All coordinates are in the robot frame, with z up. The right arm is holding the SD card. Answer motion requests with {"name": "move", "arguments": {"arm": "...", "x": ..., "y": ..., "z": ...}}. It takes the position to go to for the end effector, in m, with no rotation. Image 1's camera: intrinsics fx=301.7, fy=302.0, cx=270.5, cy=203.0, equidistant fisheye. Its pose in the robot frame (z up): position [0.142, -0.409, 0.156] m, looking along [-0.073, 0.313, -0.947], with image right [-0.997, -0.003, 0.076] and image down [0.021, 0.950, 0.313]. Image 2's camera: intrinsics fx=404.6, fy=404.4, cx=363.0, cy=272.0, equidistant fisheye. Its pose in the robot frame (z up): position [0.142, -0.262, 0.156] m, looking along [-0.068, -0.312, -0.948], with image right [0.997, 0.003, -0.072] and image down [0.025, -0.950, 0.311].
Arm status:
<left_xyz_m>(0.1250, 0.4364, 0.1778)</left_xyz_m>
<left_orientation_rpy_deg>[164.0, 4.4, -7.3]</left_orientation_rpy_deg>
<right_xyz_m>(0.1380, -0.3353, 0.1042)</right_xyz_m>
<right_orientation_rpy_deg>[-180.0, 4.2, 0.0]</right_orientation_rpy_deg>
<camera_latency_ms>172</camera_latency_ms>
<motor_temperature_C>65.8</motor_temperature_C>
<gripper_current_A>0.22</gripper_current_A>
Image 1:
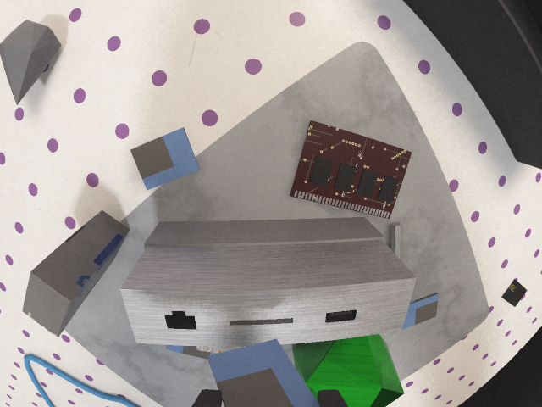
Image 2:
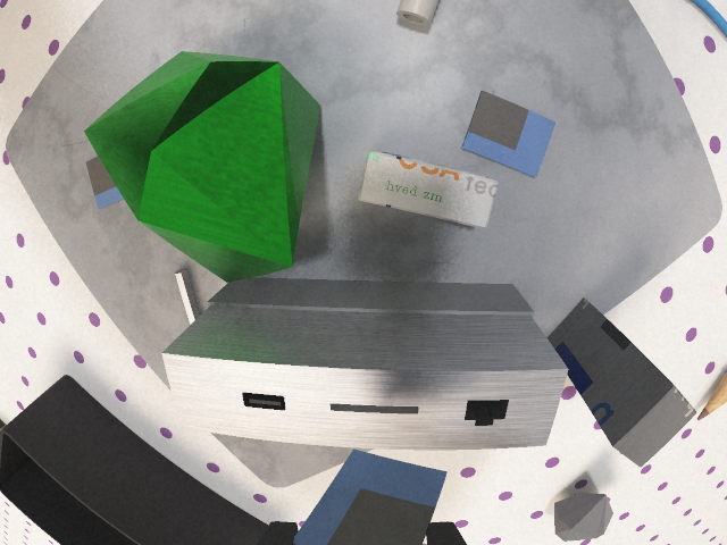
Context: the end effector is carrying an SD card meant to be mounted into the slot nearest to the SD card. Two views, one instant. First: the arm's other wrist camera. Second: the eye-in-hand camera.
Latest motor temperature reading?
65.8 C

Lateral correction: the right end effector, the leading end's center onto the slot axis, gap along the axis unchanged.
{"name": "move", "arguments": {"arm": "right", "x": 0.1309, "y": -0.3320, "z": 0.1042}}

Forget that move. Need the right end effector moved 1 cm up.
{"name": "move", "arguments": {"arm": "right", "x": 0.1380, "y": -0.3353, "z": 0.1142}}
